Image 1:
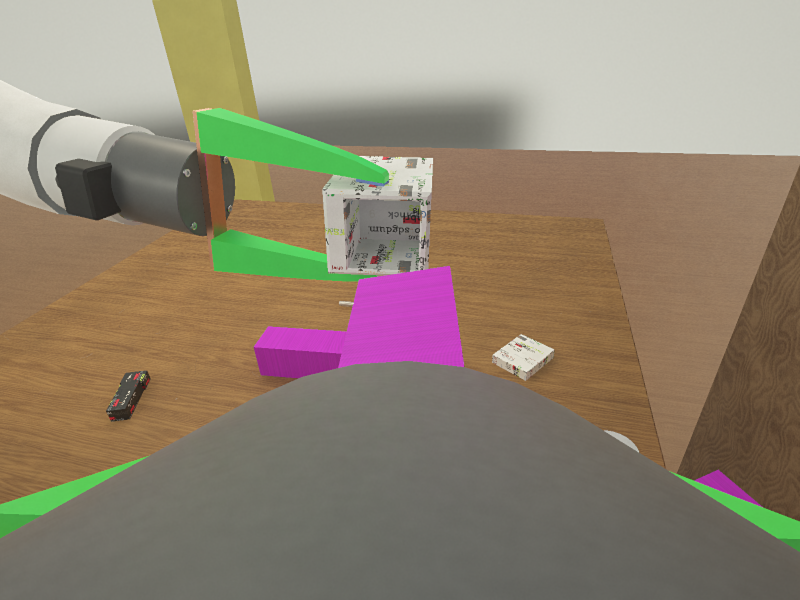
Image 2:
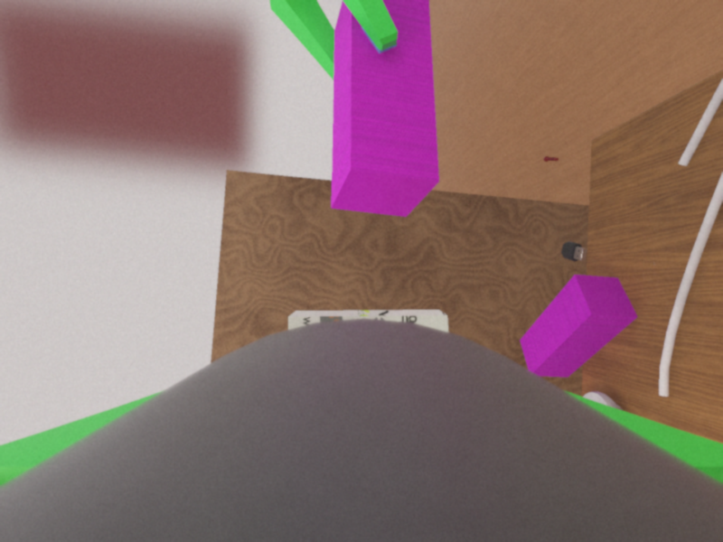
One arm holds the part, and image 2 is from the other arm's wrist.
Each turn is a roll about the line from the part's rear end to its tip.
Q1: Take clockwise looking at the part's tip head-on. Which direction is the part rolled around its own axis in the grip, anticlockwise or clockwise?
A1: clockwise
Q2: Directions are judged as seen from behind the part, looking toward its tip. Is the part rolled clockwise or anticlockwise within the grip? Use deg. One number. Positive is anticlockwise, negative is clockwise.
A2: +11
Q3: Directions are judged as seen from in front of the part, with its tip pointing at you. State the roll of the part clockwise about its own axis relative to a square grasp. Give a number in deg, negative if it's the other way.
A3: +11
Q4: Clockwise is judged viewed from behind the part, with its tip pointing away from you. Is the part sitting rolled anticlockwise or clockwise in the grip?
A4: anticlockwise
